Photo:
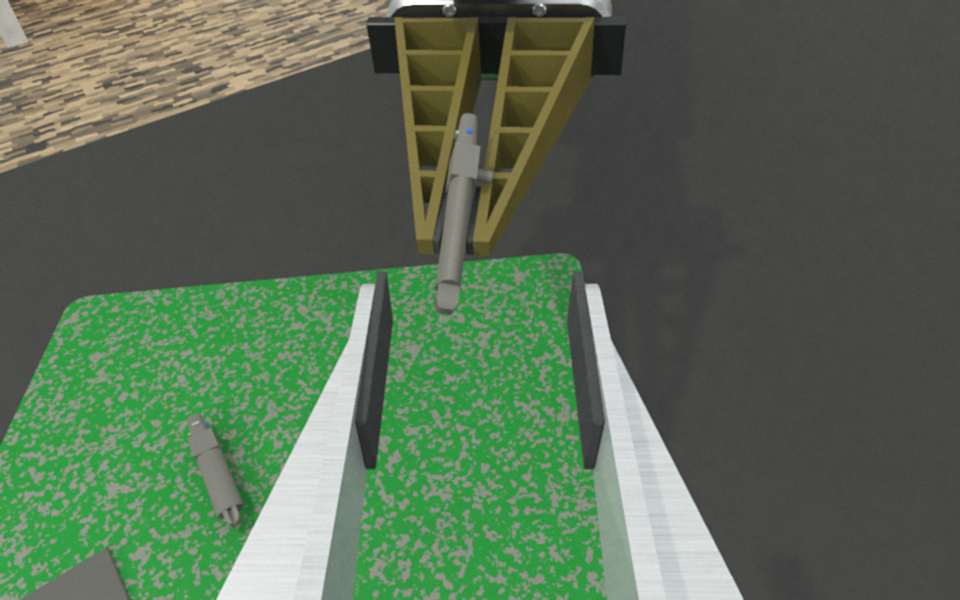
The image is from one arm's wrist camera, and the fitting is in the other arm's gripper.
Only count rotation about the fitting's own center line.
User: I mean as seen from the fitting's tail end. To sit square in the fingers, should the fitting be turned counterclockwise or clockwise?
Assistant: Clockwise
